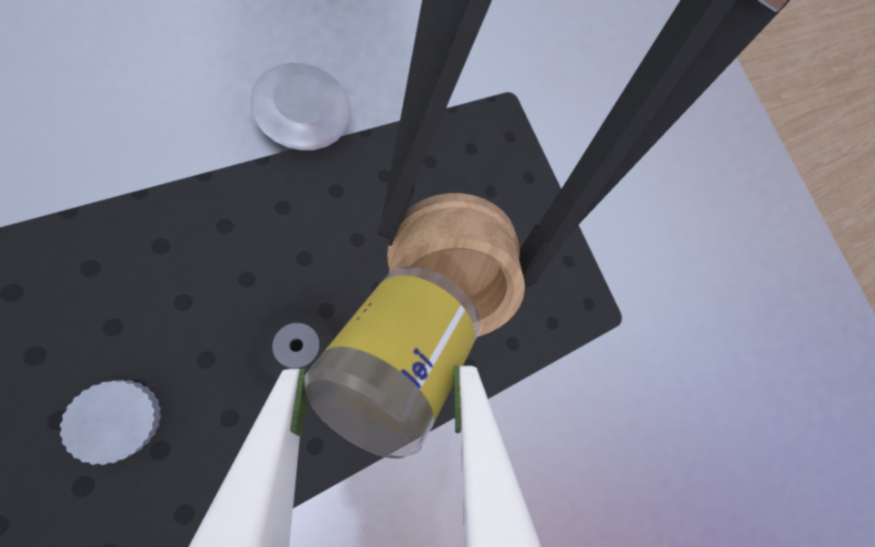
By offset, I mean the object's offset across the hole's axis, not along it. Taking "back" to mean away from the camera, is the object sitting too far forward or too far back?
too far forward

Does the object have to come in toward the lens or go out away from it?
out

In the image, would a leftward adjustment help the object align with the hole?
No

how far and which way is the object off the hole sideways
8.1 mm left

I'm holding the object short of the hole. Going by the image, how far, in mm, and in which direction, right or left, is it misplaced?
8.1 mm, left

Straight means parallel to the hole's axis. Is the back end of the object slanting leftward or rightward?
It slants leftward.

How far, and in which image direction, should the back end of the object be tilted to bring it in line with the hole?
25° to the right
